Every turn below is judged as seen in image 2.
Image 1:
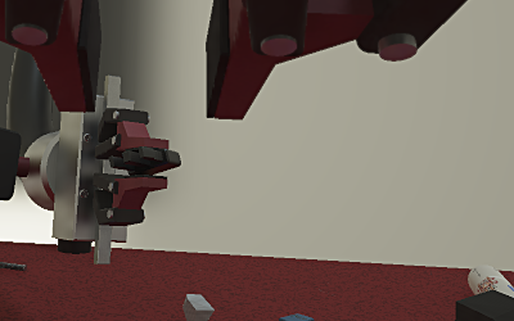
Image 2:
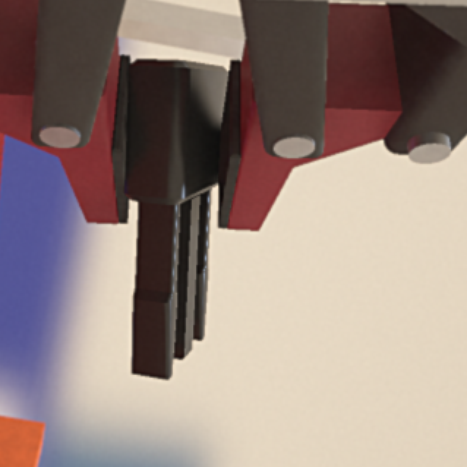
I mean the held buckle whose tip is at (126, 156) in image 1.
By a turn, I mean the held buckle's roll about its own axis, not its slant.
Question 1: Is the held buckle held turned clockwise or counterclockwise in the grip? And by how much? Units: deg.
17 degrees clockwise
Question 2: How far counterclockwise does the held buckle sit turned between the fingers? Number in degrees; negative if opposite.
-17
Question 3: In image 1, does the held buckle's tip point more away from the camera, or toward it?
toward
